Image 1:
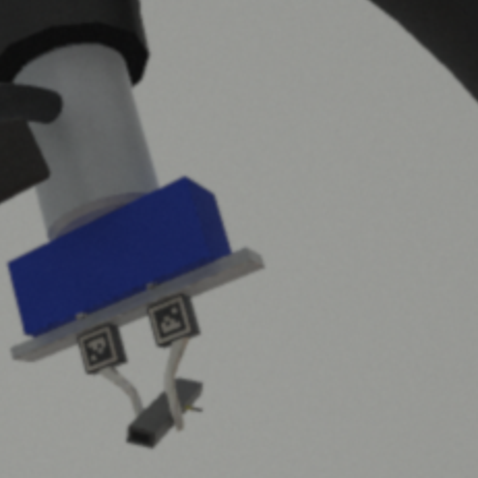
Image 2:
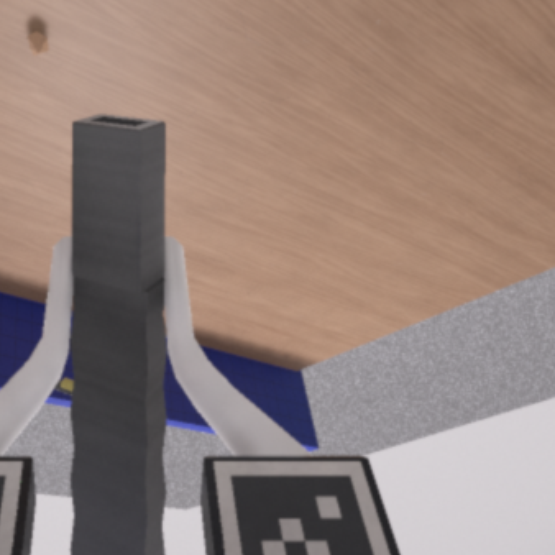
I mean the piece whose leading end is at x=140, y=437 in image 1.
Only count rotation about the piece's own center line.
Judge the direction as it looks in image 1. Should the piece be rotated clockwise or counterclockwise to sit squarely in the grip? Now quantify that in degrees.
32 degrees counterclockwise
